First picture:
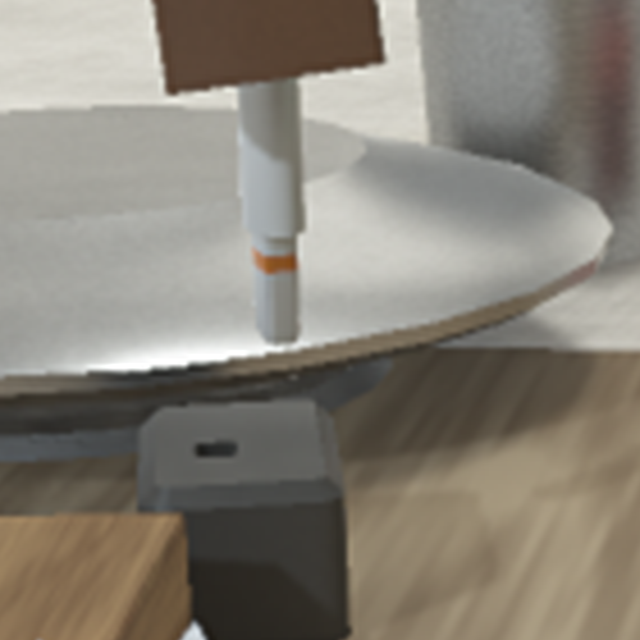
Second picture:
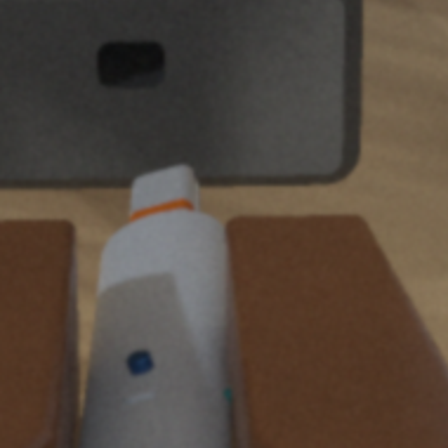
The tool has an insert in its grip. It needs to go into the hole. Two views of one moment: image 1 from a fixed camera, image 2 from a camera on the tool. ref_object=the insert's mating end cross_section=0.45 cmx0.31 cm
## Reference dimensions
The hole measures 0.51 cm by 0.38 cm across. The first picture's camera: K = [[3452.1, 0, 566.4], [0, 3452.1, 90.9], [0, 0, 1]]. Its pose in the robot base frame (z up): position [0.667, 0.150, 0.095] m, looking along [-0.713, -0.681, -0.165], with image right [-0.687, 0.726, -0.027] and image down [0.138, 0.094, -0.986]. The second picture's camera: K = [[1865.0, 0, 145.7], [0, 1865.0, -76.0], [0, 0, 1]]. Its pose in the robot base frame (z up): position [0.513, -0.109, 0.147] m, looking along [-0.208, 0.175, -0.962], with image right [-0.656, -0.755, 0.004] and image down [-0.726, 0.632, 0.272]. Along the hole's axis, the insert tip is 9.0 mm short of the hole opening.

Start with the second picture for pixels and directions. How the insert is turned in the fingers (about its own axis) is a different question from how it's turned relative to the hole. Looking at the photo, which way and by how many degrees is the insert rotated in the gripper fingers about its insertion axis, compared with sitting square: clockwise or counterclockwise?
counterclockwise, 16.8°

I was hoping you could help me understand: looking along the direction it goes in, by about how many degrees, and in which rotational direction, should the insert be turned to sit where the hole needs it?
16.8° clockwise

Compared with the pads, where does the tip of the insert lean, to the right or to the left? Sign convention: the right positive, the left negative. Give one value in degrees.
2.0

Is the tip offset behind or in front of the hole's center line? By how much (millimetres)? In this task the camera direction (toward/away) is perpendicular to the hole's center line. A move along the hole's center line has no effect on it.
Behind, 6 mm

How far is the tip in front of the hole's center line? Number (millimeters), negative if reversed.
-6

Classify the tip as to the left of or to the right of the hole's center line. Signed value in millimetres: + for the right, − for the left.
3

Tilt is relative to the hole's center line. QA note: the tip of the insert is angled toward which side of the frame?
Right

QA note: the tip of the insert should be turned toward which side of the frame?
Left
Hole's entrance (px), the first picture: [216, 449]
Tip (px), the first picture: [278, 340]
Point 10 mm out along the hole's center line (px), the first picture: [211, 339]
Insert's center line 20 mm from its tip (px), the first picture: [269, 119]
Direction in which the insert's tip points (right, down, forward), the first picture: [0.02, 0.98, 0.20]
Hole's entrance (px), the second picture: [131, 64]
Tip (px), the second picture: [167, 184]
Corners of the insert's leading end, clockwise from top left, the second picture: [139, 176], [184, 163], [194, 193], [149, 205]
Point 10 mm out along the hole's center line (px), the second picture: [130, 113]
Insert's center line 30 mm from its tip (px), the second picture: [156, 401]
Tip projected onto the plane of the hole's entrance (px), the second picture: [165, 137]
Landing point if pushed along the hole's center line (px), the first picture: [282, 438]
